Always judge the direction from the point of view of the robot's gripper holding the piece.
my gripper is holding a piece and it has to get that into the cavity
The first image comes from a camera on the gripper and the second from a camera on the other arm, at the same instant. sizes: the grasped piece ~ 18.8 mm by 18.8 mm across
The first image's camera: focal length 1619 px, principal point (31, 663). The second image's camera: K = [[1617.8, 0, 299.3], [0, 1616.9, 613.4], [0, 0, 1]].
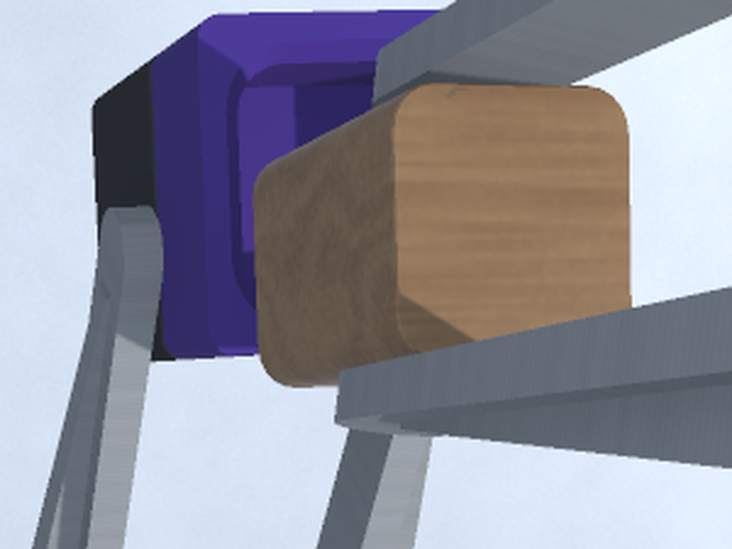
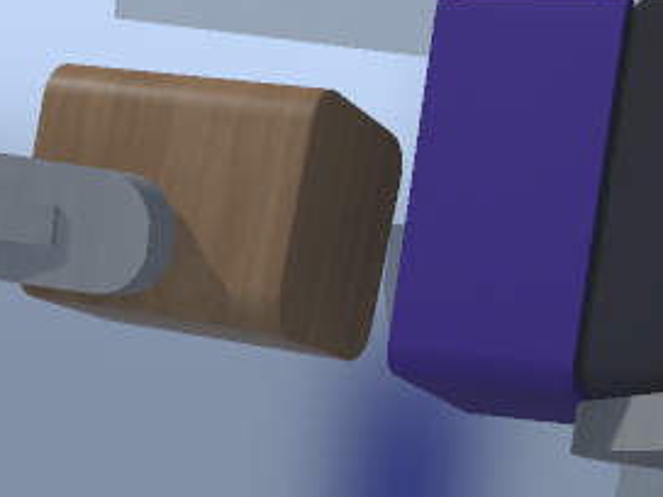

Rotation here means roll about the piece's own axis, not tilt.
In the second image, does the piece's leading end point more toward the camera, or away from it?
toward
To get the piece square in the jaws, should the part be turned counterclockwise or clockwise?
clockwise
